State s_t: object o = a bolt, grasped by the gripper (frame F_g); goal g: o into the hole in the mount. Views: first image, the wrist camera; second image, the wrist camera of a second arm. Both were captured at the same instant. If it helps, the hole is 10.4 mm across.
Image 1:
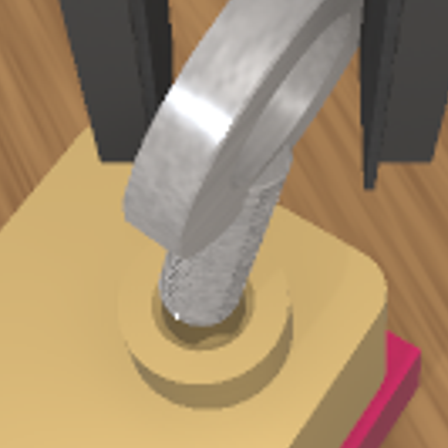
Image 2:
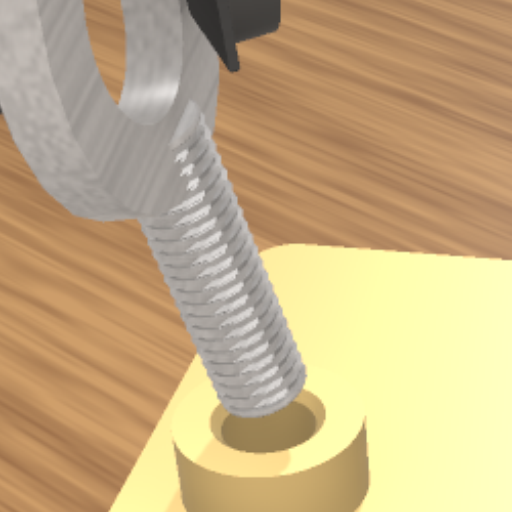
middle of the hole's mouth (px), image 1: (202, 302)
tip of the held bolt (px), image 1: (199, 289)
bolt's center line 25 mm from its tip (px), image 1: (231, 190)
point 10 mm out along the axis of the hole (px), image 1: (193, 268)
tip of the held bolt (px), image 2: (264, 388)
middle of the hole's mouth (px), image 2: (267, 417)
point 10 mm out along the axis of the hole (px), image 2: (258, 339)
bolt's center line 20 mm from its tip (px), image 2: (200, 240)
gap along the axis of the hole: 3.9 mm
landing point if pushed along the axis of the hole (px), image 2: (267, 417)
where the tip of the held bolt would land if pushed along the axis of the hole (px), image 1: (202, 302)

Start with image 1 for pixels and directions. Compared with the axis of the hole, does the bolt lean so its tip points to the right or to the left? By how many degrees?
left, 14 degrees

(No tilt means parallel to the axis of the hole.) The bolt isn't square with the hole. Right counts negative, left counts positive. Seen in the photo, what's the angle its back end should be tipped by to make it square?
14°

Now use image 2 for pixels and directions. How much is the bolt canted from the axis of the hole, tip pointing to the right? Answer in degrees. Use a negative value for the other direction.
13

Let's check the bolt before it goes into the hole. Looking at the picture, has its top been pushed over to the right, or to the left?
Left
